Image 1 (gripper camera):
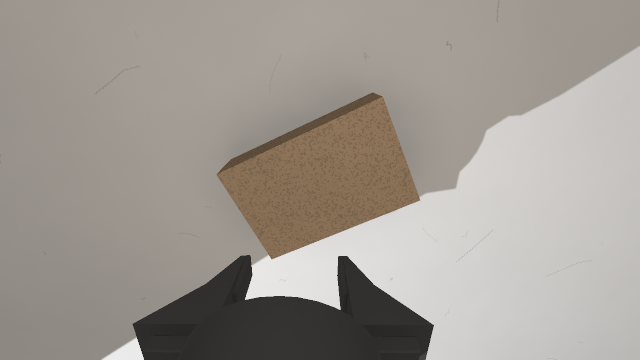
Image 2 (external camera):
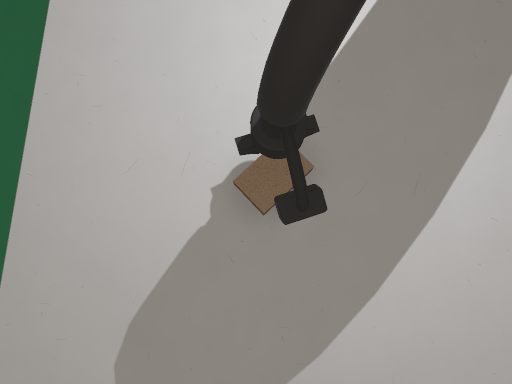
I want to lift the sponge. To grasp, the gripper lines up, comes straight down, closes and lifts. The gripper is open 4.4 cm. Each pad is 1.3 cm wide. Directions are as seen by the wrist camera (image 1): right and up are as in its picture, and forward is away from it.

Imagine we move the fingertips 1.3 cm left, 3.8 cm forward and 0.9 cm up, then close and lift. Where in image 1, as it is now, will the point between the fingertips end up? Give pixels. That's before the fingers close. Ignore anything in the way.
(280, 232)

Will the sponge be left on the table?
Yes.
